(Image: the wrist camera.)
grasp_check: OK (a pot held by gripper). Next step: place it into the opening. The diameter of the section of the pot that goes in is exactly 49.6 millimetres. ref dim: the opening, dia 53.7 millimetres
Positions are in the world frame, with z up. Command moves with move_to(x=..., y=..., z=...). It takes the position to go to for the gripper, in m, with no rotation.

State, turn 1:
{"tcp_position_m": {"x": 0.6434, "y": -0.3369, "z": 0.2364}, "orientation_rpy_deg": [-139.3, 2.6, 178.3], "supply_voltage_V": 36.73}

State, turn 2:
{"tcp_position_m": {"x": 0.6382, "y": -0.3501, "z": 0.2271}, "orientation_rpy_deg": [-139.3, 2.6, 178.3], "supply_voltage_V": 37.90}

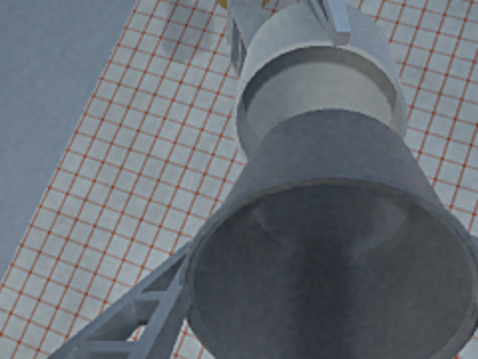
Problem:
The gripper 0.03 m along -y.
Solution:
move_to(x=0.6382, y=-0.3801, z=0.2271)
